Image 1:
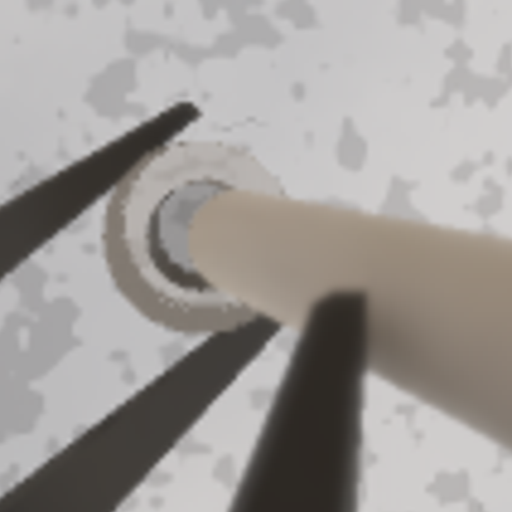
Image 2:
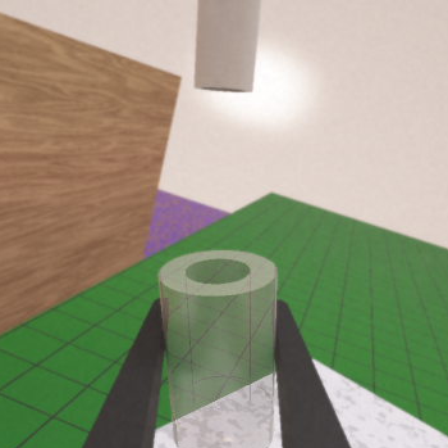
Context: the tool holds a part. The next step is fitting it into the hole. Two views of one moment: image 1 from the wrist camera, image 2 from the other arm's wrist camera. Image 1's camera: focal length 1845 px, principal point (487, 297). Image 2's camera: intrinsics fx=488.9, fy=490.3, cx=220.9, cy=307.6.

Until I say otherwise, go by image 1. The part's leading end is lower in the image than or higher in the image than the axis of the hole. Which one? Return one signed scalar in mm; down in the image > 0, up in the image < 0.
-1.1
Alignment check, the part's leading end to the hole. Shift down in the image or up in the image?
down
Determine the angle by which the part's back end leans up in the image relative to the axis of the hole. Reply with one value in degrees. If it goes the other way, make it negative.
-0.2
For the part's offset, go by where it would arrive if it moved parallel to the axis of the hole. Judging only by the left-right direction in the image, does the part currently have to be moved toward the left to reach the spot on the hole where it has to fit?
Yes
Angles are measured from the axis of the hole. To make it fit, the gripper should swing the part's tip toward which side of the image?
Right
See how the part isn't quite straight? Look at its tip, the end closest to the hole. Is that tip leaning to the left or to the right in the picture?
Left
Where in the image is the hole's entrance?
(200, 237)
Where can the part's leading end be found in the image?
(238, 241)
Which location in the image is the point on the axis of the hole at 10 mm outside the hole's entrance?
(197, 242)
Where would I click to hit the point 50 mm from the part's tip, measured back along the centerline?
(353, 281)
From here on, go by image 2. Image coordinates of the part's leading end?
(223, 89)
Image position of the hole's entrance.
(217, 270)
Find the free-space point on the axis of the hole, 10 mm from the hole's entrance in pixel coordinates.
(215, 214)
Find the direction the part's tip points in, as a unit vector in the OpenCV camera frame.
[-0.07, 0.94, 0.34]
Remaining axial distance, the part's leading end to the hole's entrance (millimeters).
28.4 mm
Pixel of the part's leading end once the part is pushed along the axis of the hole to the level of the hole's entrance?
(228, 262)
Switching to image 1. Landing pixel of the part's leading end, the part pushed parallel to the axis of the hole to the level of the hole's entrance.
(239, 227)
